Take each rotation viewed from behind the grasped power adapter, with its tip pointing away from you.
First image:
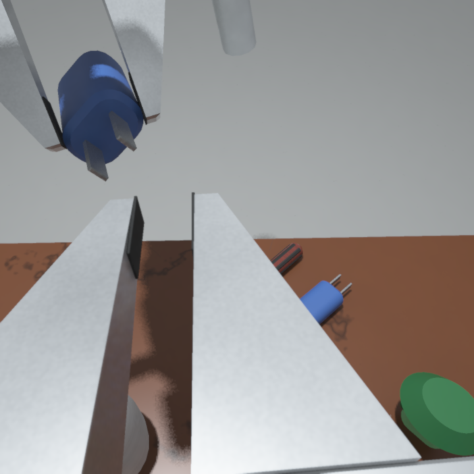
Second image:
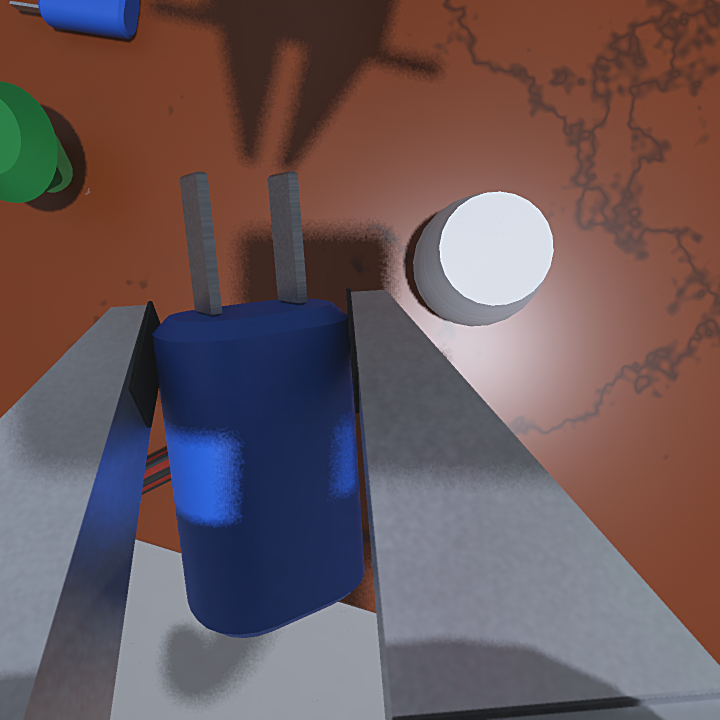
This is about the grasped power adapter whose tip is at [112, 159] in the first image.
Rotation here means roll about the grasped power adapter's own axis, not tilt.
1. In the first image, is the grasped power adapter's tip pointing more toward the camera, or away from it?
toward
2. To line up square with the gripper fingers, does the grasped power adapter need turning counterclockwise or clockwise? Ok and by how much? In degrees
counterclockwise, 31 degrees
